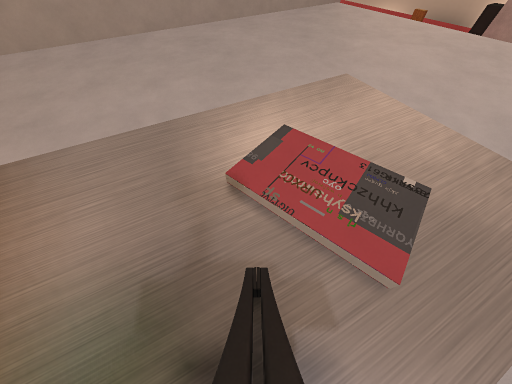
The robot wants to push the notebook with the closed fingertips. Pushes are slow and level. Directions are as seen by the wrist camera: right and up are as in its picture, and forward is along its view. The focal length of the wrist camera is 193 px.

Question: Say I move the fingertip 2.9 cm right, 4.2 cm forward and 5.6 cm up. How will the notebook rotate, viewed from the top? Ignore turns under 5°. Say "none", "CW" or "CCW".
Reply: CW

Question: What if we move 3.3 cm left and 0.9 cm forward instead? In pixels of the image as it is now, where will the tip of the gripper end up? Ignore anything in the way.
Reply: [211, 265]

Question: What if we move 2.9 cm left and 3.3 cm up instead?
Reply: [214, 222]
